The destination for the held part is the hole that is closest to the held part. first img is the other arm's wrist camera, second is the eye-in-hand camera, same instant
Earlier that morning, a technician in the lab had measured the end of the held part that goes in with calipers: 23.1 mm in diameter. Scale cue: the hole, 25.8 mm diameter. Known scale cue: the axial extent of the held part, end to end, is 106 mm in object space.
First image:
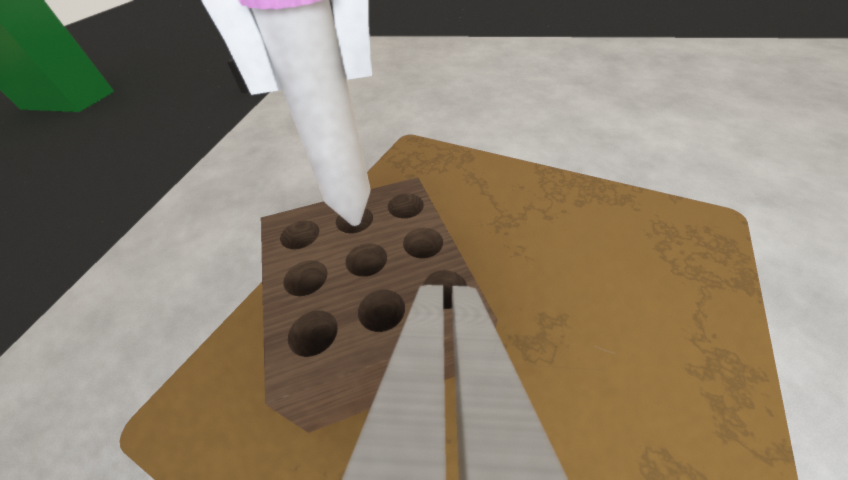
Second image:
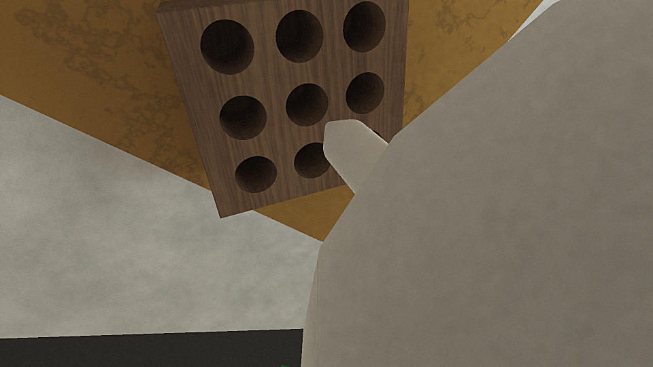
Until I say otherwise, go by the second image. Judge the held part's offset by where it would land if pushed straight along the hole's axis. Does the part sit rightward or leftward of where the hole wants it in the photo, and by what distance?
Rightward, 1.1 mm
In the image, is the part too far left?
No
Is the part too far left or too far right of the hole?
right
